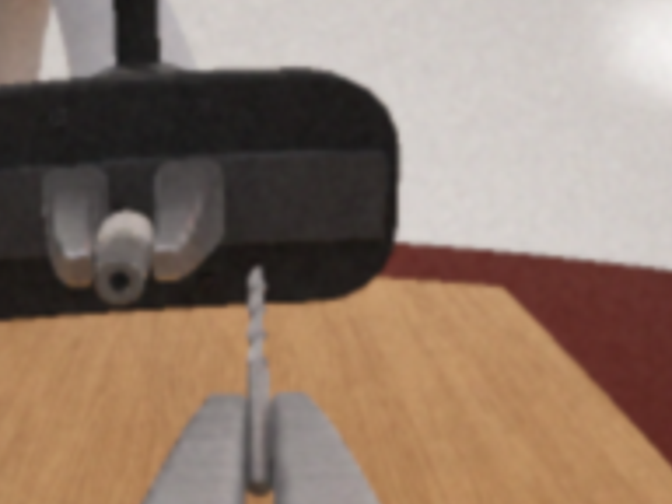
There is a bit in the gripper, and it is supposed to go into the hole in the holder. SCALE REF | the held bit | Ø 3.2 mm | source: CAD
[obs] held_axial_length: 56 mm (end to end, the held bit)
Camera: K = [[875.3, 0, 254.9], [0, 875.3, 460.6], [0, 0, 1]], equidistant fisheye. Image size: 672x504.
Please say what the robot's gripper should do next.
Swing the bit's tail end 5 deg right and 8 deg closer to the camera, pivoting on its leading end. Shift the bit 23.7 mm left and 0.9 mm farther from the camera. Then slide it straight in.
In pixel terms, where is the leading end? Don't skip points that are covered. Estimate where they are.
(257, 275)
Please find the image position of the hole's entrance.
(119, 282)
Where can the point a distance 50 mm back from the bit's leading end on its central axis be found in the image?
(259, 457)
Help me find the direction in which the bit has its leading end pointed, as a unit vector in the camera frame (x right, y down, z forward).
[0.00, -0.62, 0.78]
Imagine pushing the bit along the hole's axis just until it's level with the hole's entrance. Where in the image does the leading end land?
(255, 269)
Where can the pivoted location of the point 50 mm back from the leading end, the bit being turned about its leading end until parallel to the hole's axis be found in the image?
(295, 404)
